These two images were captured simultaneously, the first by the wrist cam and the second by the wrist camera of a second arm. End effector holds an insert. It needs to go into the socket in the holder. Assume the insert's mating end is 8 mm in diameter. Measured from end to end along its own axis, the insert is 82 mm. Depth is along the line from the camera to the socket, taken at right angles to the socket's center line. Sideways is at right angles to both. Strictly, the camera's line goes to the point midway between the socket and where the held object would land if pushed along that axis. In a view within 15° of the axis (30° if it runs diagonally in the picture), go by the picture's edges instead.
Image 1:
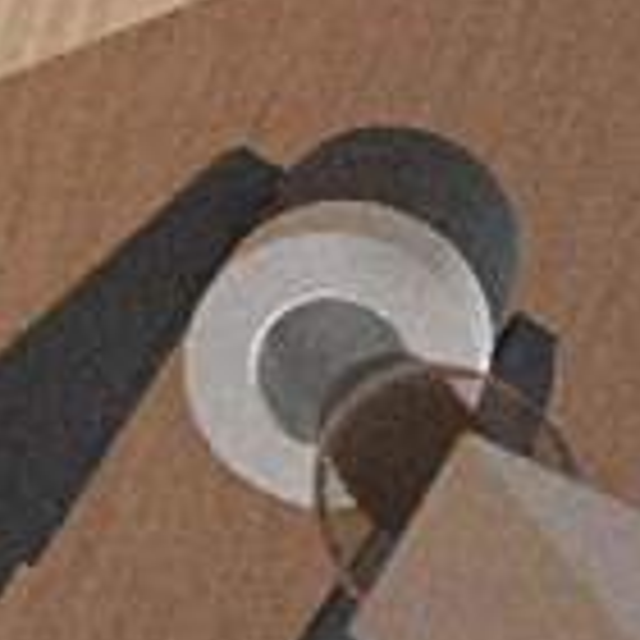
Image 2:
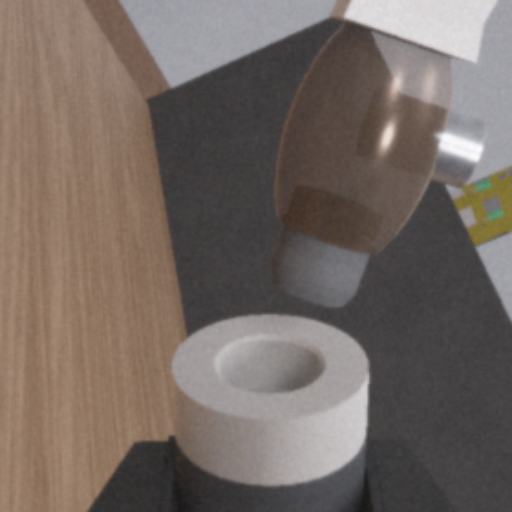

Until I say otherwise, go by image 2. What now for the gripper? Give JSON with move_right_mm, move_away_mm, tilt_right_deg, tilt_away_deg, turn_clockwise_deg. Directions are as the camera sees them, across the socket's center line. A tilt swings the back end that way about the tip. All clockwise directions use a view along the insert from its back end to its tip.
{"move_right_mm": -3.2, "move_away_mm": -2.0, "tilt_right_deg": -19, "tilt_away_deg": -14, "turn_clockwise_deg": 0}
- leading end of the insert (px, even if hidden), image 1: (381, 412)
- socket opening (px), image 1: (332, 372)
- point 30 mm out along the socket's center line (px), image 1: (225, 595)
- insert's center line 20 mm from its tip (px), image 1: (483, 548)
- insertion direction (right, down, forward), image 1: [-0.03, -0.25, 0.97]
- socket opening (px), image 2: (270, 362)
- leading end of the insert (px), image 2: (307, 291)
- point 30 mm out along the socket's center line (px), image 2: (270, 26)
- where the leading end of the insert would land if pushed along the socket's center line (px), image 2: (306, 350)
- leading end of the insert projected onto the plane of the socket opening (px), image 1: (397, 375)
